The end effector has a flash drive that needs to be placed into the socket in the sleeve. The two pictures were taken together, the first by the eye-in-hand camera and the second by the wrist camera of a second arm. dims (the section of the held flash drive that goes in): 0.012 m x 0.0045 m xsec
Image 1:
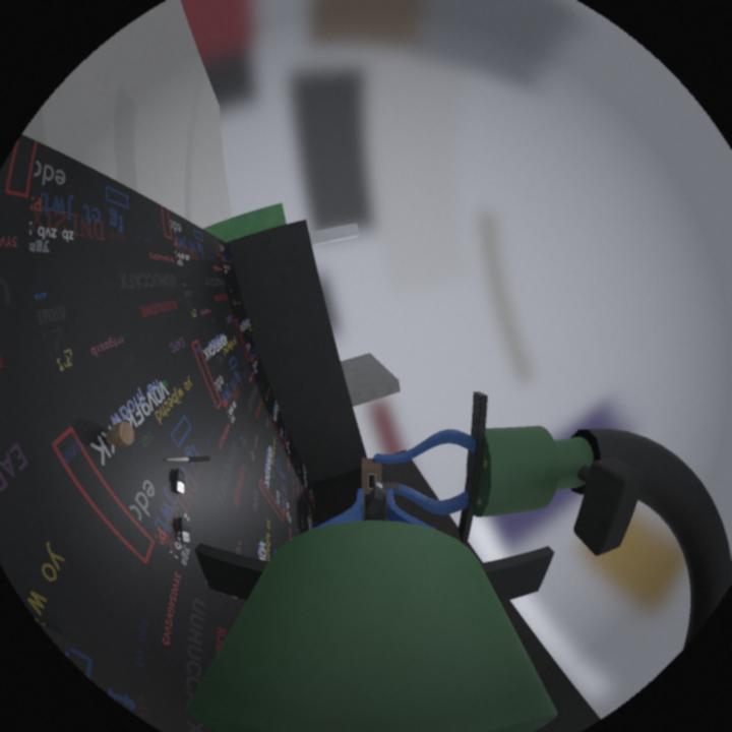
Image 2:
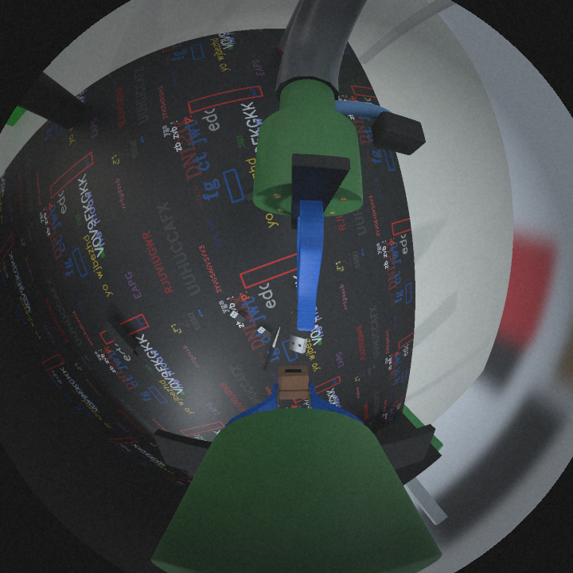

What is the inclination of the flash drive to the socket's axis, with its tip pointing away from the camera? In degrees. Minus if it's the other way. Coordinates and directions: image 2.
-4
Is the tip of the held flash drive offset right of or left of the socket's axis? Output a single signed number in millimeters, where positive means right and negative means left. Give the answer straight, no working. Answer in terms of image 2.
3
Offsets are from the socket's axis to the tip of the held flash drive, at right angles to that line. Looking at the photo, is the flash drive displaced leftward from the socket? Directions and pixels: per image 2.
No
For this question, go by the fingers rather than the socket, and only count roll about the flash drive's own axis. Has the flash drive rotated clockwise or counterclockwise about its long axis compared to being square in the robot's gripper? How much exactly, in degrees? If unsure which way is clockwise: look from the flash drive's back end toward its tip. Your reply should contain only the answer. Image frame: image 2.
clockwise, 30°
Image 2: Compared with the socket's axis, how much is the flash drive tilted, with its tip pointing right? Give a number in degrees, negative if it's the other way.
-9
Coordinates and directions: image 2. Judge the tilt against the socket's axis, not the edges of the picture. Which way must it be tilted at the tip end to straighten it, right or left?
right
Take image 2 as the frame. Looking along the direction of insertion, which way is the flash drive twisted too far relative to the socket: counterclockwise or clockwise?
clockwise
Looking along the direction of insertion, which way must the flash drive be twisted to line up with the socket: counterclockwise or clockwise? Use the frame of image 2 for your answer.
counterclockwise
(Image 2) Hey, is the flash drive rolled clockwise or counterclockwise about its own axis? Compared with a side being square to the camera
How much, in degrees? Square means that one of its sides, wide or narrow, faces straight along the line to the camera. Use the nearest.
Unclear from this view: somewhere between 39° clockwise and 10° clockwise. I'd look again from closer, or from another side.
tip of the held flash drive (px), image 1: (375, 490)
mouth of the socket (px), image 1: (371, 481)
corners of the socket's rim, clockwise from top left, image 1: (368, 474), (375, 474), (374, 488), (368, 488)
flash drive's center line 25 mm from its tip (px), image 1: (374, 503)
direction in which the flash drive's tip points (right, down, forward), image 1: [0.03, 0.12, 0.99]
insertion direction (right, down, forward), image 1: [-0.04, -0.04, 1.00]
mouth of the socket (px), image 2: (293, 370)
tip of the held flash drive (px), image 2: (296, 350)
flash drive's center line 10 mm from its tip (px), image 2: (298, 338)
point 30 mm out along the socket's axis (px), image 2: (292, 335)
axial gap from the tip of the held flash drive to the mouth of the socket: 19 mm
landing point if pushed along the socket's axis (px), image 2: (296, 371)
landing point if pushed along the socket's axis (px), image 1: (373, 478)
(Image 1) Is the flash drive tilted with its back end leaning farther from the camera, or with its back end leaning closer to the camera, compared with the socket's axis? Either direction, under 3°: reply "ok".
closer
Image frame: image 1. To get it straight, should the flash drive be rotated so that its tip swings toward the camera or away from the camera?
Toward the camera
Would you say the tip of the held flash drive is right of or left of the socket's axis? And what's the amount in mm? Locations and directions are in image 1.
right, 2 mm
